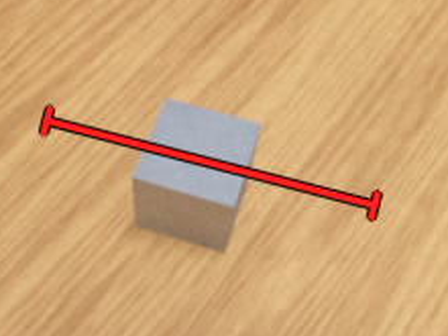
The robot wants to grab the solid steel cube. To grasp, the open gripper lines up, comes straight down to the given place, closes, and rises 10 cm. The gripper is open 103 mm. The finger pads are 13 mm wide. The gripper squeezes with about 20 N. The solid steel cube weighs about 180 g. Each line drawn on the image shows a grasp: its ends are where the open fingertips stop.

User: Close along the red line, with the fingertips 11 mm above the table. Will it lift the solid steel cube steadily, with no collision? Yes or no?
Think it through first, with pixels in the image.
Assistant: Open fingertips: [46, 120] and [374, 205]
Way in: clear.
The fingers overlap it by 17 mm from their tips.
Width at the pads: 28 mm
Once gripped, the pads press on it head-on.
Weight: about 180 g
Center of mass: [196, 177], 10 mm horizontally from the middle of where it's gripped
The pads can hold that.
Answer: Yes
